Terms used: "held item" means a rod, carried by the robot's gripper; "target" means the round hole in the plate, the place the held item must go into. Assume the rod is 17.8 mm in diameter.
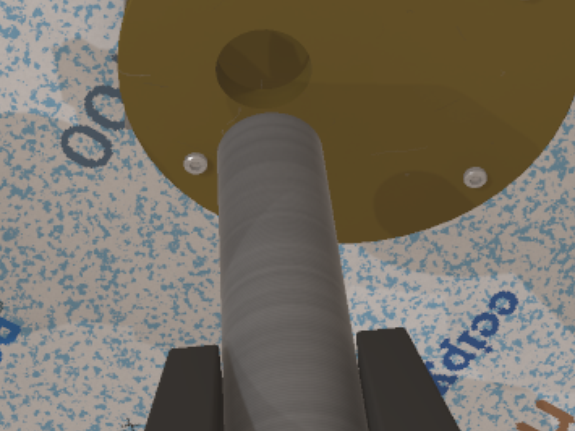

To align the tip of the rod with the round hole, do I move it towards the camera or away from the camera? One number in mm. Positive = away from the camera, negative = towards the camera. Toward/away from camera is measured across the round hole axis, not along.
-0.4

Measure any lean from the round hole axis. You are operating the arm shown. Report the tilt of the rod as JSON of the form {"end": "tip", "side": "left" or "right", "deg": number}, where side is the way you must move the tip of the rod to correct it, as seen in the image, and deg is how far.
{"end": "tip", "side": "right", "deg": 3}

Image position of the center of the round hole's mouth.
(263, 70)

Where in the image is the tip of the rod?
(269, 150)

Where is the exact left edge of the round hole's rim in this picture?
(215, 71)

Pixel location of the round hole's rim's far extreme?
(264, 108)

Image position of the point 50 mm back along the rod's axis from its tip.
(292, 393)

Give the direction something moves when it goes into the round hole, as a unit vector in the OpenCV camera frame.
[-0.01, -0.60, 0.80]

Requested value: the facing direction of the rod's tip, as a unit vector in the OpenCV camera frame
[-0.06, -0.59, 0.80]

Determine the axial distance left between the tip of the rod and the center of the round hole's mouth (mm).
23.3 mm

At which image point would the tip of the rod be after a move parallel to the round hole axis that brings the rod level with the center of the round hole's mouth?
(267, 72)
